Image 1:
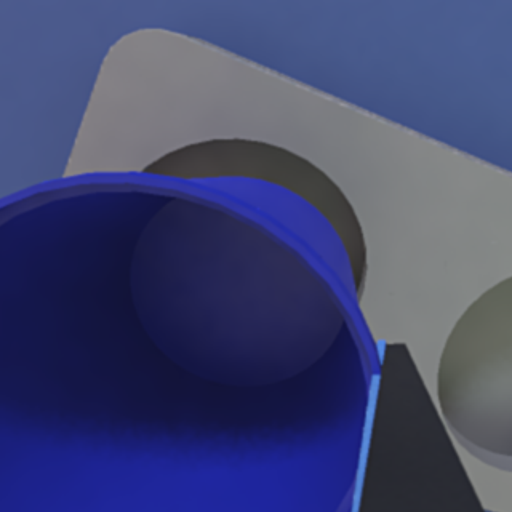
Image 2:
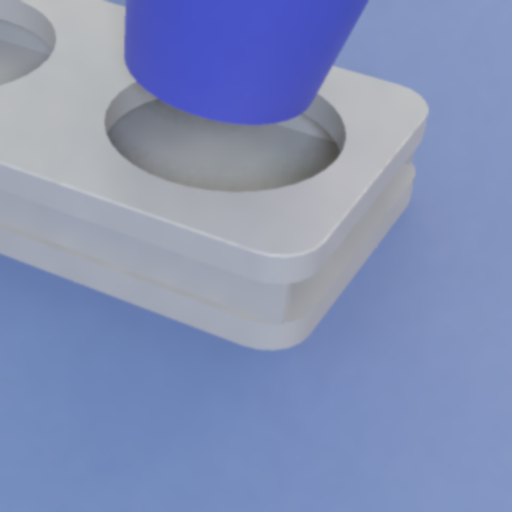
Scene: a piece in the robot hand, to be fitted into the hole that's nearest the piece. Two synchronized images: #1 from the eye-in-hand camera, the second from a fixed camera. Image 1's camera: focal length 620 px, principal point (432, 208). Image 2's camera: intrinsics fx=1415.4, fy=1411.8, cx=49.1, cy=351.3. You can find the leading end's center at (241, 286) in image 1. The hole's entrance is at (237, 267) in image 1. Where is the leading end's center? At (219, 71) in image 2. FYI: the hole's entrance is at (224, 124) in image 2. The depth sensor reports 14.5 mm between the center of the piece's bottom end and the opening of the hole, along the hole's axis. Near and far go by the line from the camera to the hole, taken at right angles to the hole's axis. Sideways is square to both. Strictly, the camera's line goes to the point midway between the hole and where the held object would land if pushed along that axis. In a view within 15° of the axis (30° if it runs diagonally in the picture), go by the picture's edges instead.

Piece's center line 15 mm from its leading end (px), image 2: (235, 14)
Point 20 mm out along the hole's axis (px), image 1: (224, 299)
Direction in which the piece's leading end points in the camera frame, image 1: [-0.02, -0.24, 0.97]
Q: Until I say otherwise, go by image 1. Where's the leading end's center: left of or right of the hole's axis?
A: Right
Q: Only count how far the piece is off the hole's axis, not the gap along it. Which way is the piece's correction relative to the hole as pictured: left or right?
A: Left
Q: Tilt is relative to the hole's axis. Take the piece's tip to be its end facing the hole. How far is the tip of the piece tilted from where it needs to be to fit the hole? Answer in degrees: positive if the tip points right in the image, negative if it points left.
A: +7.9°
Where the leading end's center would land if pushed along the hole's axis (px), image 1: (248, 265)
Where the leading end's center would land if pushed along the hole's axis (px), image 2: (214, 124)
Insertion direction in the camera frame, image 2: [-0.01, 0.76, 0.65]
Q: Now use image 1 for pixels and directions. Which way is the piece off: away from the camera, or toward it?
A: toward
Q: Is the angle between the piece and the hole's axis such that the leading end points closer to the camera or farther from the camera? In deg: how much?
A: Closer, 4.5 degrees
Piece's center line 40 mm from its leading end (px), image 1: (162, 388)
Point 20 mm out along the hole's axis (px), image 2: (232, 50)
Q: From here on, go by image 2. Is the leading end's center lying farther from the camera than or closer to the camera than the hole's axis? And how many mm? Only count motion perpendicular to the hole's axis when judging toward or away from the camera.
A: Closer, 0.4 mm
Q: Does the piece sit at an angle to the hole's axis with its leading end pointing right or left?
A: Left
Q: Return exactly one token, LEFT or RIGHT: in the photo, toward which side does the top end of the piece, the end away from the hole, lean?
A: RIGHT
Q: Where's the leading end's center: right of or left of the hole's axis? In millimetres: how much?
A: Left, 2.5 mm
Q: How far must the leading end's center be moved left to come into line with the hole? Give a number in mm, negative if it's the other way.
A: -2.5
